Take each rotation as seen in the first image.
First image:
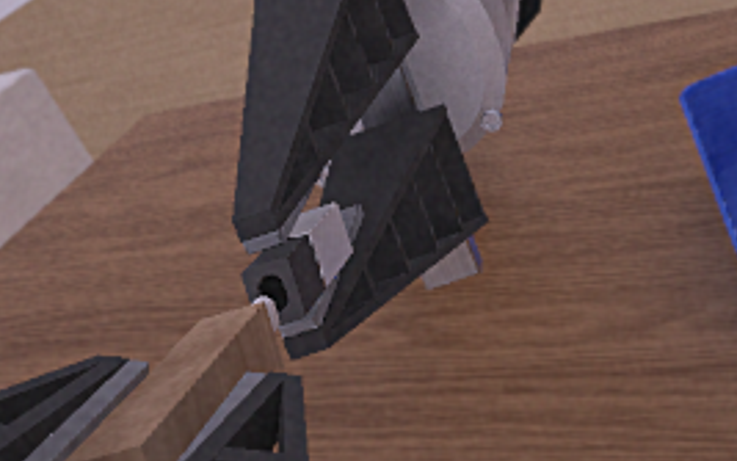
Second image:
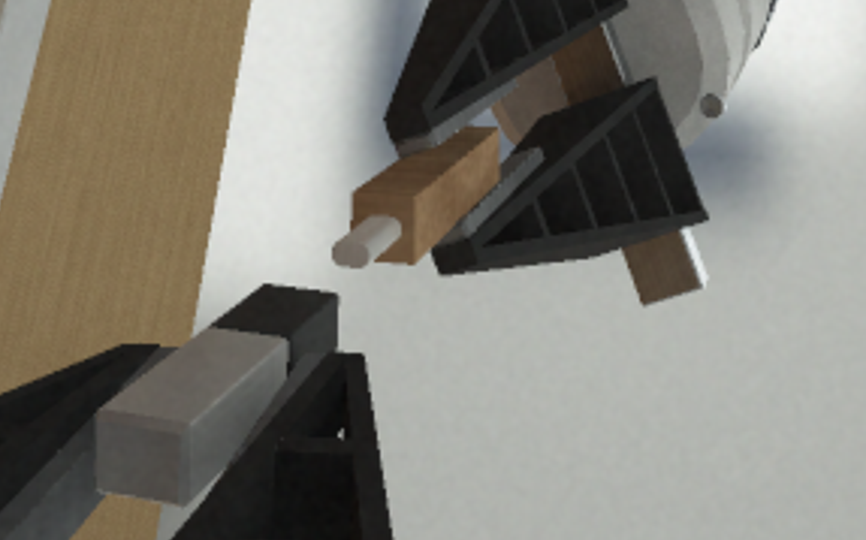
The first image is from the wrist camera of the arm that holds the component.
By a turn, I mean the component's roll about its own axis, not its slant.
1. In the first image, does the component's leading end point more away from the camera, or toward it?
away
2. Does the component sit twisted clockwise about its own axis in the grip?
no
